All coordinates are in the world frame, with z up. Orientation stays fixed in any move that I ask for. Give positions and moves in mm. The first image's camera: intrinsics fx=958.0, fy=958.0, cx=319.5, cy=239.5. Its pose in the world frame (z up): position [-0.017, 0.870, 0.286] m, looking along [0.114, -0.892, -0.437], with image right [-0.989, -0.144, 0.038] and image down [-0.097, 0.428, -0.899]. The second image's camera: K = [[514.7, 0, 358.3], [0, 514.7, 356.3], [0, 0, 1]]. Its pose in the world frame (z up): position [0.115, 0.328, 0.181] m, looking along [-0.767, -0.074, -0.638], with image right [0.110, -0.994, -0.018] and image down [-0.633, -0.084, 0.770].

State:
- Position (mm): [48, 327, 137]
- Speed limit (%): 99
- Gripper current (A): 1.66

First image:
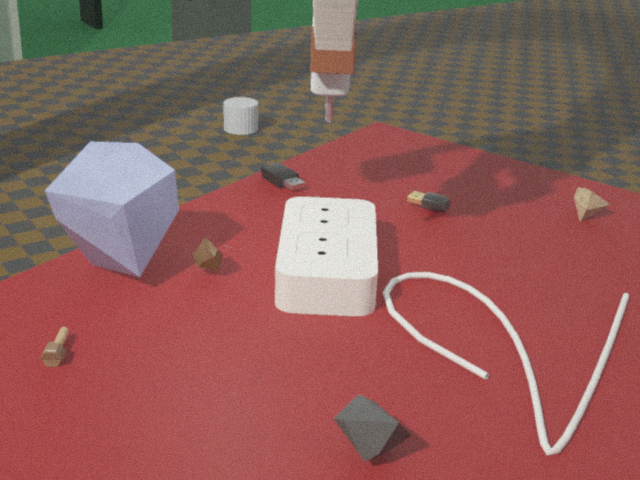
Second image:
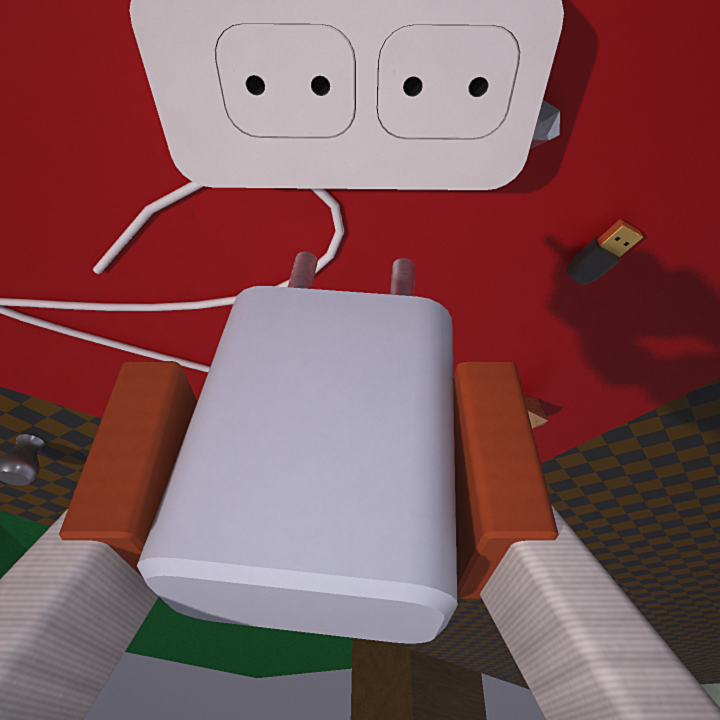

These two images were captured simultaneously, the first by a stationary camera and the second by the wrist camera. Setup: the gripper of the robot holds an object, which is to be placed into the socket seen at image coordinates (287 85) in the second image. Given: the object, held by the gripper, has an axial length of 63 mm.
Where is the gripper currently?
[48, 327, 137]
